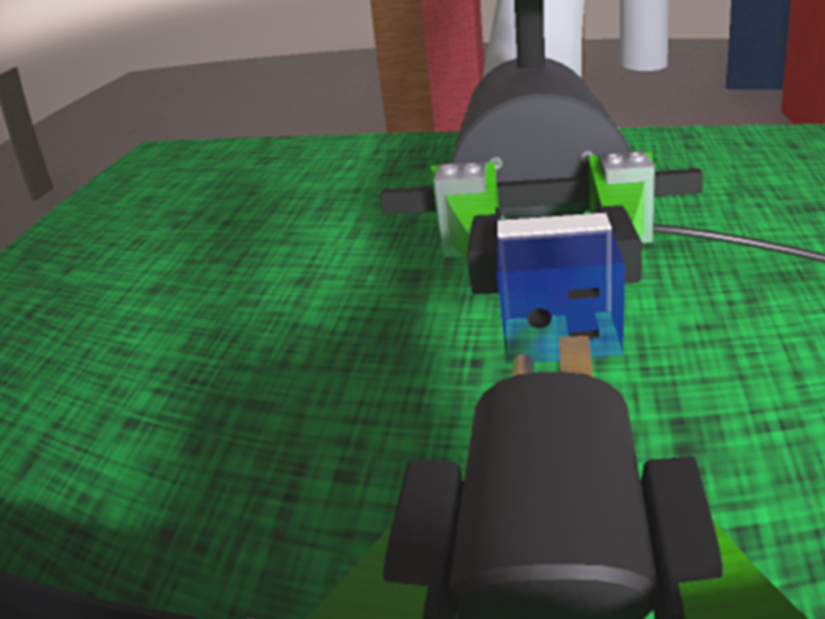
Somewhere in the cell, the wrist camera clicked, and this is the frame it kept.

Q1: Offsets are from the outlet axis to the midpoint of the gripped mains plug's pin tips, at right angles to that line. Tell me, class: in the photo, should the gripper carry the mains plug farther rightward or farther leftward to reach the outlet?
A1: It should carry it farther rightward.
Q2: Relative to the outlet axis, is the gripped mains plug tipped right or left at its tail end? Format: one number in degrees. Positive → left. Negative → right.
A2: 4
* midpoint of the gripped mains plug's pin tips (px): (550, 360)
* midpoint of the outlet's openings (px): (563, 316)
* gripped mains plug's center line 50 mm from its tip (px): (552, 550)
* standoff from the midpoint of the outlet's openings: 15.8 mm
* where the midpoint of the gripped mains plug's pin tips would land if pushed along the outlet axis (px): (546, 321)
